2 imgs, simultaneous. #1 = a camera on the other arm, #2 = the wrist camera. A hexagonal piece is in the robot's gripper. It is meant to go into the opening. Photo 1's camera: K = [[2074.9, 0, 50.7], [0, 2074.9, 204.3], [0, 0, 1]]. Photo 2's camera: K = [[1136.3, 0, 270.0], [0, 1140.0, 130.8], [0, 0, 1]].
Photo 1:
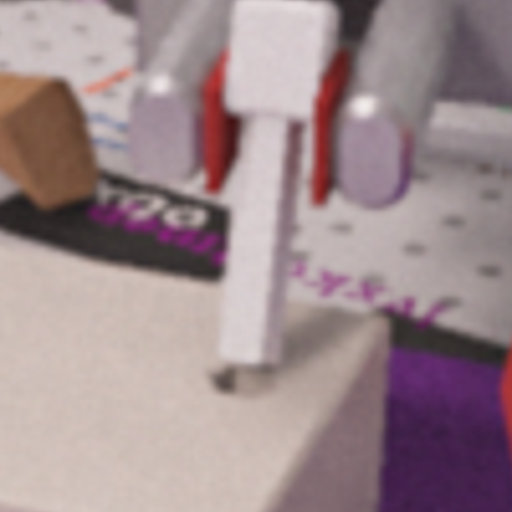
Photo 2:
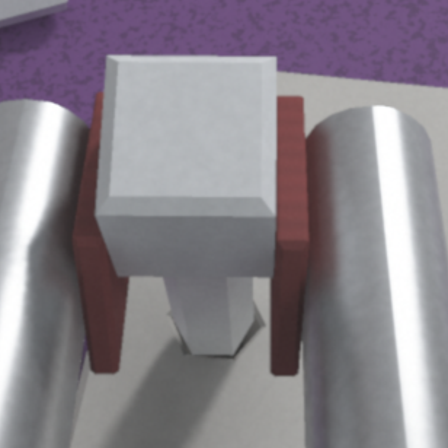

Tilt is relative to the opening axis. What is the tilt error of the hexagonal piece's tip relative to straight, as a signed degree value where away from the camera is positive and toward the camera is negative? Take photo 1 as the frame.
-17°
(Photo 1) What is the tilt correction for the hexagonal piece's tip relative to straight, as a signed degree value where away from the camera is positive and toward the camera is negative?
+17°
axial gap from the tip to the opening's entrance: 2 mm
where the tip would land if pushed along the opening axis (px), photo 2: [213, 333]
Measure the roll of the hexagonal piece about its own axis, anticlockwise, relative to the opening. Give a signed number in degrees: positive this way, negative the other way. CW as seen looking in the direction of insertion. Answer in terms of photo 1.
+7
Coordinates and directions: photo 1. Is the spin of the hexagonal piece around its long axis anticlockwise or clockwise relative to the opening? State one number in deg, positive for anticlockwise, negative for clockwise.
+7
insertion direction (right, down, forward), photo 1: [0.00, 0.91, 0.41]
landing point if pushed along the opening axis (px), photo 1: [248, 374]
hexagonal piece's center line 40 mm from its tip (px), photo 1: [280, 71]
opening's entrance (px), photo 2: [216, 320]
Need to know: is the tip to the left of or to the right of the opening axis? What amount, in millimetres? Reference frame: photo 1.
0 mm
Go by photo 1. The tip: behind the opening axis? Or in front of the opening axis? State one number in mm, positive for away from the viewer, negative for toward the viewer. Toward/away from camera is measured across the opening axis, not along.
+2
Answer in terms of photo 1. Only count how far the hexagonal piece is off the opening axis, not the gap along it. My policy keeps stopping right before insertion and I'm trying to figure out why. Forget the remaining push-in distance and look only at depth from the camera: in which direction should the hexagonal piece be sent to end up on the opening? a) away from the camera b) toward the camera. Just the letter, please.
b
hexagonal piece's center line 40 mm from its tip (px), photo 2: [194, 180]
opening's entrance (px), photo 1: [244, 379]
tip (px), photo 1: [248, 358]
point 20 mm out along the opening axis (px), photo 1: [249, 249]
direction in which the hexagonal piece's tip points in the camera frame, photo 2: [-0.01, 0.42, 0.91]
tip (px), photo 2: [213, 320]
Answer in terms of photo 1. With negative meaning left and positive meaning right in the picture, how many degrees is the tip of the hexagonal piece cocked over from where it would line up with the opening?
-4°
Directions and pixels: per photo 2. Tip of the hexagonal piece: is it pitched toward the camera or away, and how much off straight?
Away, 17°
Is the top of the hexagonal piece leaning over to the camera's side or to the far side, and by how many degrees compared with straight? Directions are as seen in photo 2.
To the camera's side, 17 degrees.
